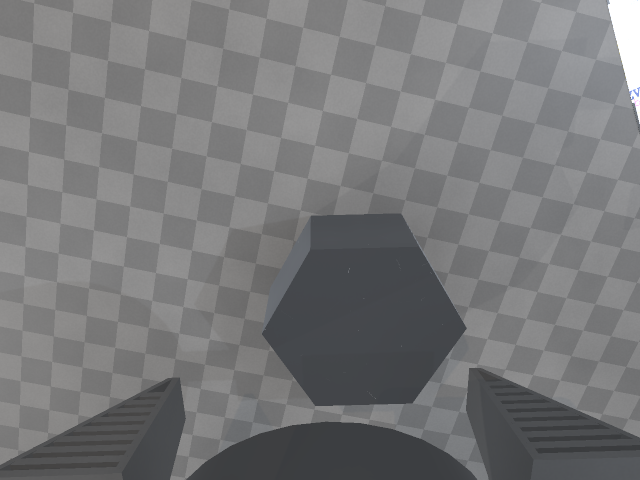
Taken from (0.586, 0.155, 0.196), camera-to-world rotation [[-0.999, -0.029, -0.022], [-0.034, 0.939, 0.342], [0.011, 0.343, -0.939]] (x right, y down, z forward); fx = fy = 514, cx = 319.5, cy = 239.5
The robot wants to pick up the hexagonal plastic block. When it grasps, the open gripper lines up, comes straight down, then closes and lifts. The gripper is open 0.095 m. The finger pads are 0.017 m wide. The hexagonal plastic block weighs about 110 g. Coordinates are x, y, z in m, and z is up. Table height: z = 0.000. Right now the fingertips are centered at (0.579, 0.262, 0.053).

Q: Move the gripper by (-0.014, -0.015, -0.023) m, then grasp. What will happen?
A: It's held firmly, and lifts cleanly.
